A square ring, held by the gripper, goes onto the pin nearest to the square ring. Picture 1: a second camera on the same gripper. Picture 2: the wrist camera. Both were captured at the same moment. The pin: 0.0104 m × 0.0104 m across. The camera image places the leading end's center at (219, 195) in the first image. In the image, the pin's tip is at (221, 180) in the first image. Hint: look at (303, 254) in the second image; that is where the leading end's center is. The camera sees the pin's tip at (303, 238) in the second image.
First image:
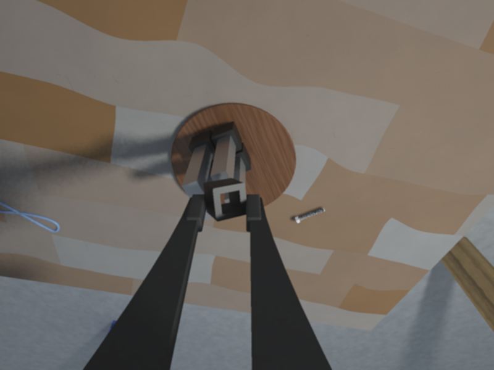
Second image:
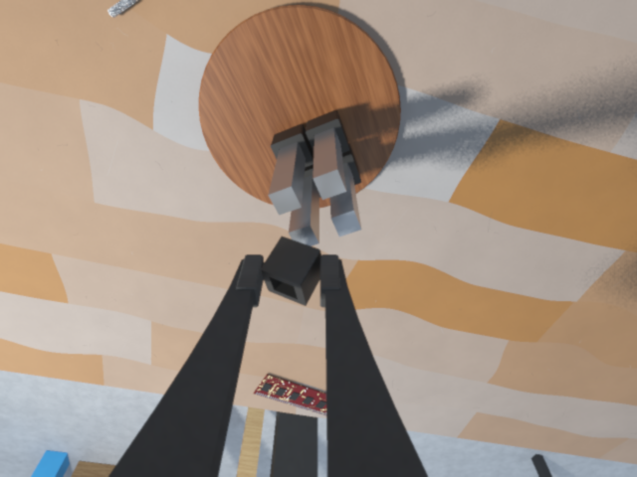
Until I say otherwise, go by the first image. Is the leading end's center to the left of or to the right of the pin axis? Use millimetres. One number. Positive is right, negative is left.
-0.1
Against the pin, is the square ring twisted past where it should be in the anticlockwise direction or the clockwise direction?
clockwise
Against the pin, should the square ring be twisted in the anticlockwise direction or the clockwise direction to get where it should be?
anticlockwise
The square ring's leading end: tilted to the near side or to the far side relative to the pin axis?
far side
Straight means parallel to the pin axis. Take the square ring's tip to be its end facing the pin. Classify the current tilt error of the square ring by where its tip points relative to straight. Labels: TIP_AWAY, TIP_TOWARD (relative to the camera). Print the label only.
TIP_AWAY
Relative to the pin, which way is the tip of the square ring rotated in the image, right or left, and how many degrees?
Left, 21 degrees
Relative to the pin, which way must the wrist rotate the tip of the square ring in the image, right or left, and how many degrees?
Right, 21 degrees
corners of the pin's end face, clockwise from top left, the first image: (210, 176), (226, 170), (233, 184), (217, 189)
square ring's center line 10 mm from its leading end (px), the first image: (225, 199)
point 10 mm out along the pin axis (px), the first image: (220, 189)
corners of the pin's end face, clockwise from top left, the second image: (288, 232), (310, 225), (319, 243), (297, 250)
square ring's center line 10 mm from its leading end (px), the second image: (291, 273)
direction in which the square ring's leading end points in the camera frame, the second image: [0.43, -0.76, 0.49]
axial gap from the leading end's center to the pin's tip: 13.8 mm
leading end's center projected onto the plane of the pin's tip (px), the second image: (304, 235)
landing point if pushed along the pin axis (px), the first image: (221, 181)
